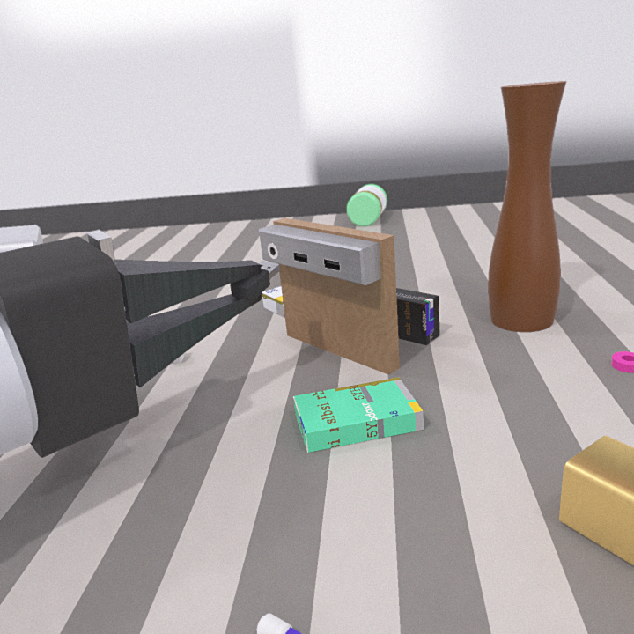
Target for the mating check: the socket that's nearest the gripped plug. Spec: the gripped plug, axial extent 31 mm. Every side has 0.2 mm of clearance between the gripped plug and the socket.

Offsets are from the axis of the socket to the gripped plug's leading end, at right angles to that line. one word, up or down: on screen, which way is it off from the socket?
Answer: up
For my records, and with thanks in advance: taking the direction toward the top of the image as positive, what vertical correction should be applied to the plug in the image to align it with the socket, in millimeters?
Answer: -1.3 mm
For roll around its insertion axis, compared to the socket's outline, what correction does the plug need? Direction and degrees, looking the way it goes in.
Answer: Counterclockwise 8°
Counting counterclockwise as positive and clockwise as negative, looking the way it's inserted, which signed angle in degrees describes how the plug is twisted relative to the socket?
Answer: -8°
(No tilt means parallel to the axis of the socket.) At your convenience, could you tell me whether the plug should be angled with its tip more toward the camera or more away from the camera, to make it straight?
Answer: Toward
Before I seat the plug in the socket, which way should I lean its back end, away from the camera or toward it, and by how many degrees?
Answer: Away from the camera, by 12 degrees.
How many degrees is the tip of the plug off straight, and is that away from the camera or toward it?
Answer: 12°, away from the camera
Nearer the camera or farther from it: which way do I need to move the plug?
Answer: Nearer the camera.
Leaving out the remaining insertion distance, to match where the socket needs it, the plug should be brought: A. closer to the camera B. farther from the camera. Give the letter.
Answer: A
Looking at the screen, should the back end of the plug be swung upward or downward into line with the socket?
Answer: upward
